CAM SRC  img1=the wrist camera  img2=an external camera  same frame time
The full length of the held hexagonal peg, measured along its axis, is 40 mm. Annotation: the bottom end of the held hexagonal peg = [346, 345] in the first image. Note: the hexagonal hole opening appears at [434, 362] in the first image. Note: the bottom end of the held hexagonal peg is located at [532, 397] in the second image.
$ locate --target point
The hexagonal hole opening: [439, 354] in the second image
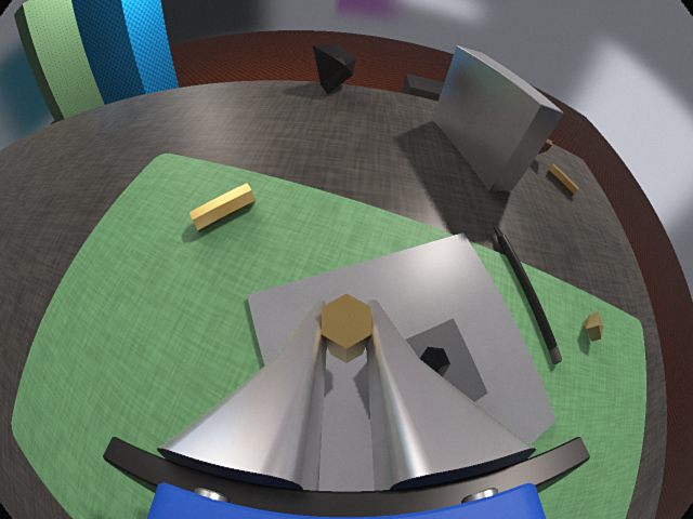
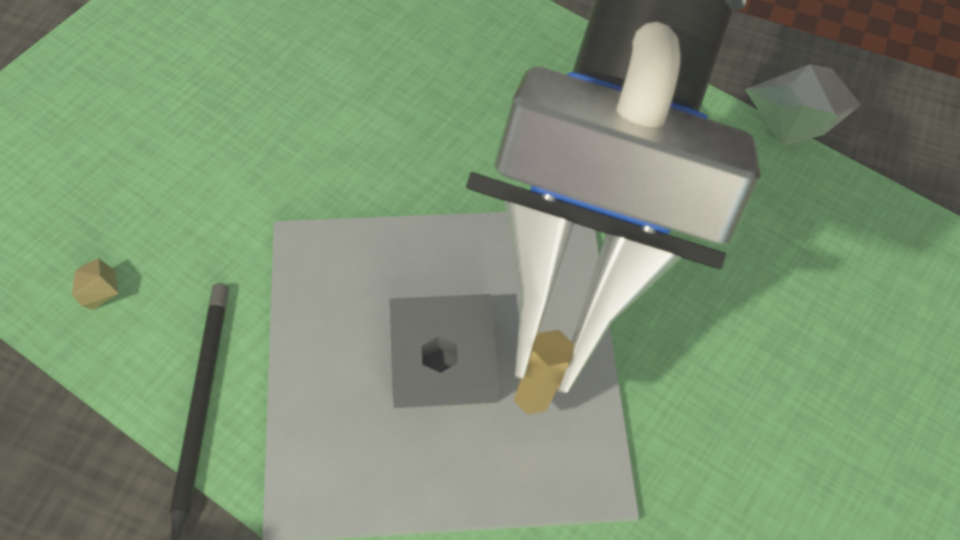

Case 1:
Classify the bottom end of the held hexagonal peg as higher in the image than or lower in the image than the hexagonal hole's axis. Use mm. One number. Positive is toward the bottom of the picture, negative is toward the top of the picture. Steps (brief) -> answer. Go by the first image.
Tip at [346, 345], hexagonal hole at [434, 362]
Gap along the axis ≈ 2.8 mm
Pushed straight in, it lands at [345, 346]
Its miss has a component of 18.2 px toward the top of the picture
Scale that way ≈ 2.32 px/mm
Offset = 18.2 / 2.32 = 7.8 mm
Answer: -7.8
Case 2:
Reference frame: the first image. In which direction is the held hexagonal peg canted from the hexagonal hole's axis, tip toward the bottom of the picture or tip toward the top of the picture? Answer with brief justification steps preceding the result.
Tip at [346, 345]
30 mm back along its center line: [346, 329]
If it were straight, that would be at [356, 325]
The difference has a component of 3.9 px toward the bottom of the picture
At about 3.26 px/mm, that's 3.9 / 3.26 = 1.2 mm
Its tail end leans asin(1.2 / 30) = 2° that way, so its tip points toward the top of the picture
Answer: up
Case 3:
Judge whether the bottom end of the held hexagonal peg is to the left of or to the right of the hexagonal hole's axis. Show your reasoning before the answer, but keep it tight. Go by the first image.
Tip at [346, 345], hexagonal hole at [434, 362]
Gap along the axis ≈ 2.8 mm
Pushed straight in, it lands at [345, 346]
Its miss has a component of 88.8 px to the left
Scale that way ≈ 2.32 px/mm
Offset = 88.8 / 2.32 = 38.3 mm
Answer: left
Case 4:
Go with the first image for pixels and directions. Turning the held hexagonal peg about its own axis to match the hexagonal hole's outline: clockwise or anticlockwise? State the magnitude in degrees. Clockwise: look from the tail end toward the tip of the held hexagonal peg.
anticlockwise, 20 degrees
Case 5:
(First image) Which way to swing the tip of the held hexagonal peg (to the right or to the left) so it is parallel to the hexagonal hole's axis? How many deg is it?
left, 5 degrees
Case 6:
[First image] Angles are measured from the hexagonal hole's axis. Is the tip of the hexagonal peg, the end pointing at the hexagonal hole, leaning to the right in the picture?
Yes
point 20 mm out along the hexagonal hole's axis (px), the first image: [456, 354]
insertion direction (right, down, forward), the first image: [-0.09, 0.50, 0.86]
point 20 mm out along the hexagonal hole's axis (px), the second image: [439, 330]
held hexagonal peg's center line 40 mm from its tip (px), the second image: [553, 348]
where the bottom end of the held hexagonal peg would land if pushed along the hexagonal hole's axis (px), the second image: [531, 400]
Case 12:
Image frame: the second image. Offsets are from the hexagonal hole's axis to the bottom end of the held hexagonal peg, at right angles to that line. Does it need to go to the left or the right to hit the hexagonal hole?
left
